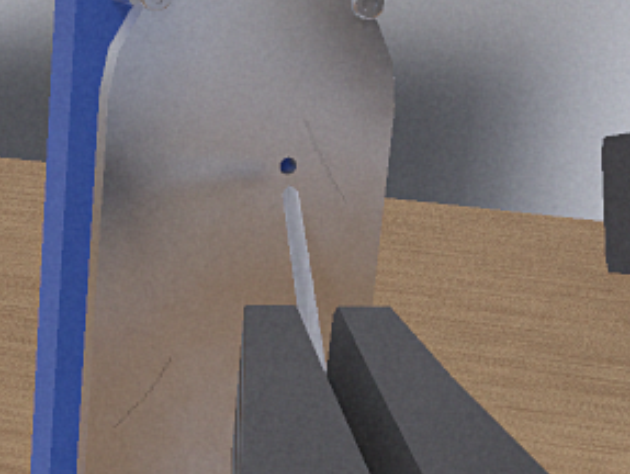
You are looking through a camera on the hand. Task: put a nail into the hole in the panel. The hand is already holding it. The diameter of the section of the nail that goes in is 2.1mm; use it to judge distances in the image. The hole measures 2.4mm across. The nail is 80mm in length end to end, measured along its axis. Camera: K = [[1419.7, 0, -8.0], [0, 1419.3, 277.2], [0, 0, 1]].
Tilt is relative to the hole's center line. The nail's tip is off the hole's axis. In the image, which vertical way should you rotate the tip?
Down

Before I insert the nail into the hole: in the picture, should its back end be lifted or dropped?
Lifted

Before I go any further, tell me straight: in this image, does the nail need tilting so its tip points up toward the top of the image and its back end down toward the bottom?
No

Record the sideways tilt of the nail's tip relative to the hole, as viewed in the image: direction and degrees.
Right, 12°

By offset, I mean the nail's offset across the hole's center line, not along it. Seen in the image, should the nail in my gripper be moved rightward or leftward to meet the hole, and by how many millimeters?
Rightward, 1.4 mm

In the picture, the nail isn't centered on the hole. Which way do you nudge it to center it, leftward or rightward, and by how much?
Rightward, 1.4 mm

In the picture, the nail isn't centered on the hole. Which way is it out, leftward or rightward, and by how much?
Leftward, 1.4 mm

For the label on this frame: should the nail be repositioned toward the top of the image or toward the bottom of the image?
Top

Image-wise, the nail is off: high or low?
Low
